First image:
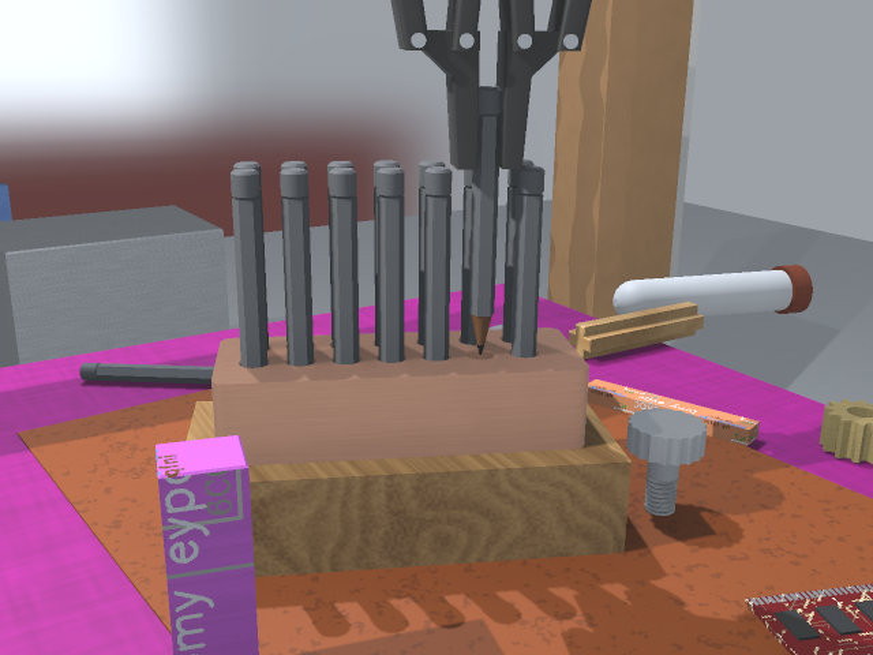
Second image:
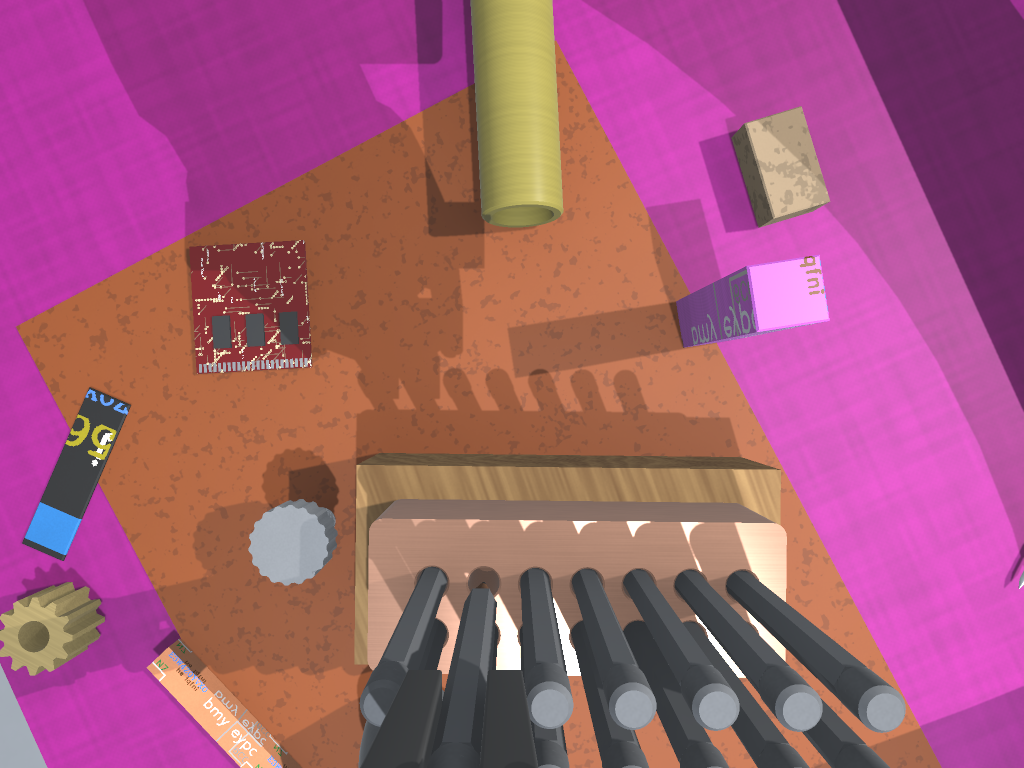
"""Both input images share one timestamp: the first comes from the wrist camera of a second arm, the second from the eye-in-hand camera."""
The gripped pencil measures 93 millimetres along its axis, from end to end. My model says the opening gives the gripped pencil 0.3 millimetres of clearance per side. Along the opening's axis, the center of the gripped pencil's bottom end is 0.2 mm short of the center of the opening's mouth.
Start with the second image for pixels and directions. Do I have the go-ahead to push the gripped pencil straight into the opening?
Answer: Yes. It's lined up and straight, so guide it straight in.
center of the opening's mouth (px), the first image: [480, 354]
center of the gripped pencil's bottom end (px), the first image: [480, 354]
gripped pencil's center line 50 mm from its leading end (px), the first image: [484, 215]
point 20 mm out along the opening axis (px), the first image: [481, 300]
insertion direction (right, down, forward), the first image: [-0.01, 0.95, 0.31]
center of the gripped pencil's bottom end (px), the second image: [483, 583]
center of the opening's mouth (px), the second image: [483, 583]
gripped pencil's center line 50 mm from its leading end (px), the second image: [471, 663]
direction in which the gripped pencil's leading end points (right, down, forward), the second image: [0.00, 0.00, 1.00]
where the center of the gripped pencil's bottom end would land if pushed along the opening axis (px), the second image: [483, 583]
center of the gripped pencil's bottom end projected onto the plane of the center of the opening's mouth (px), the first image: [480, 354]
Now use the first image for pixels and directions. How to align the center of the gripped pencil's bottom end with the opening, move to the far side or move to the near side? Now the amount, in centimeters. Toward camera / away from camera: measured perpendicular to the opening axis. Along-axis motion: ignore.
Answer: far side, 0.02 cm
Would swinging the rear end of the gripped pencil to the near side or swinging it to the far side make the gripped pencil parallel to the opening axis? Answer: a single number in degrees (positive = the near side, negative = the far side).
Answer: 0
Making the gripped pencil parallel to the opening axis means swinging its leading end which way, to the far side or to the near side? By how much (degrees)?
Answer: 0°
